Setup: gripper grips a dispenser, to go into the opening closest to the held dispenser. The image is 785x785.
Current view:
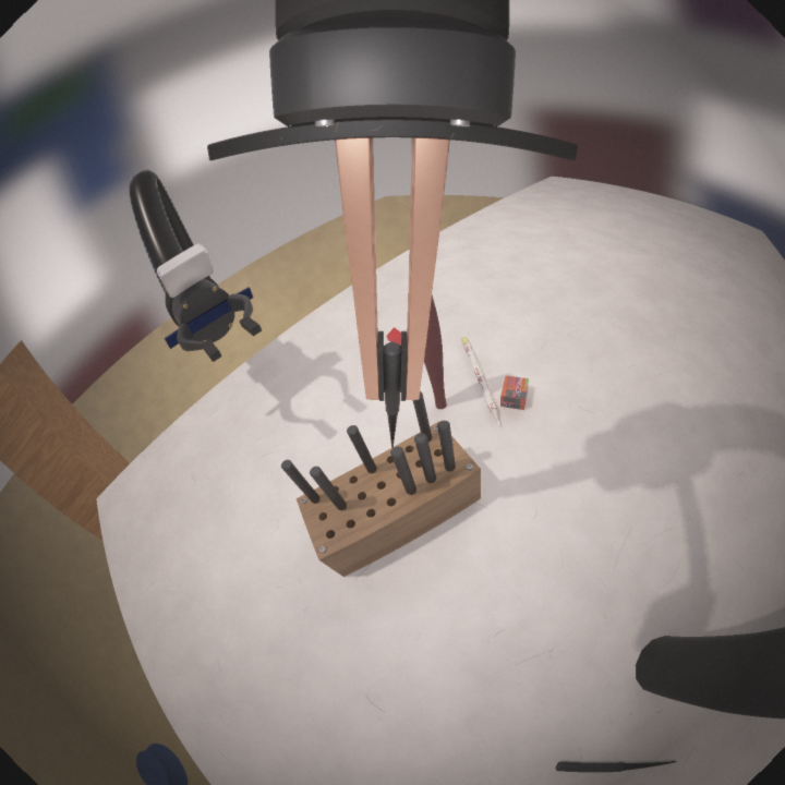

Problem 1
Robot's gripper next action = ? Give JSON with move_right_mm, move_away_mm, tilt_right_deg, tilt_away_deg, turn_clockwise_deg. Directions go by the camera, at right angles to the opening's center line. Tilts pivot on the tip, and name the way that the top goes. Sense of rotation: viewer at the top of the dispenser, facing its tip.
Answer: {"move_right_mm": -1.5, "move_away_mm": -4.1, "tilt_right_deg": -9, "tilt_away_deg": 14, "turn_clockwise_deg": 0}
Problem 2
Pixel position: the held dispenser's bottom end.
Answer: (392, 446)
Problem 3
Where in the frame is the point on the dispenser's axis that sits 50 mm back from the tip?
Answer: (392, 404)
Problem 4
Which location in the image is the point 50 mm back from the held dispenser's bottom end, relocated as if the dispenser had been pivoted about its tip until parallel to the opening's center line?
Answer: (372, 392)
